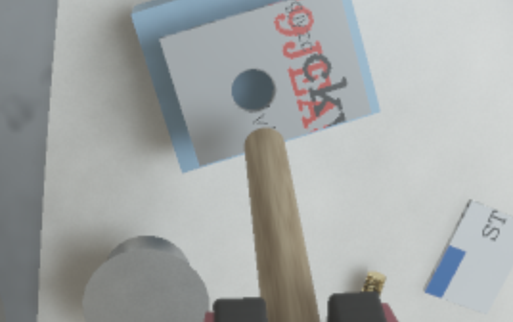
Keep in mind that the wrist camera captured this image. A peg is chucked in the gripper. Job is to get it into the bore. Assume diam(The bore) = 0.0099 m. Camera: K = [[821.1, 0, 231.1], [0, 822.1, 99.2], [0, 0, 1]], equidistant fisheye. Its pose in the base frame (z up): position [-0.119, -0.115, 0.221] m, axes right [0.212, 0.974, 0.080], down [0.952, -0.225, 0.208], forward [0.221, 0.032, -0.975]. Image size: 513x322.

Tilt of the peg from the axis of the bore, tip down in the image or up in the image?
Up
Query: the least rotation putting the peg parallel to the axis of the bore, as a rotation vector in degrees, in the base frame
[-5, -11, 0]
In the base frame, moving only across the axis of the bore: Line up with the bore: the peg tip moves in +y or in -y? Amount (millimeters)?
+y, 1.2 mm
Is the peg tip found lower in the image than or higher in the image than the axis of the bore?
Lower
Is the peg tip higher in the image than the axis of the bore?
No
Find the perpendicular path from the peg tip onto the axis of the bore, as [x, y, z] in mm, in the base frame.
[-8.1, 1.2, 0.0]
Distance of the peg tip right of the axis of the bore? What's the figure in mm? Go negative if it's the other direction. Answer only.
0.6
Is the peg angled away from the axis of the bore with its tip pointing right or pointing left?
Right
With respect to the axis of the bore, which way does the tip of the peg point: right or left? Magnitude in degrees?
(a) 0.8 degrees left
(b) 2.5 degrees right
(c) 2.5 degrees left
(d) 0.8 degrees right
b
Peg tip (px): (264, 145)
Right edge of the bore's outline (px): (274, 90)
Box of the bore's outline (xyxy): [231, 69, 274, 112]
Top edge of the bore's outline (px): (253, 69)
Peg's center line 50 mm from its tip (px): (287, 293)
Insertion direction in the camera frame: [-0.08, -0.21, 0.97]
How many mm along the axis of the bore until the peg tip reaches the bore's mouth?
Can't tell exactly when looking along the axis: roughly 6 to 25 mm. A look from the side would settle it.
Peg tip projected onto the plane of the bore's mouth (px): (255, 126)
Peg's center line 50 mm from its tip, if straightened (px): (303, 232)
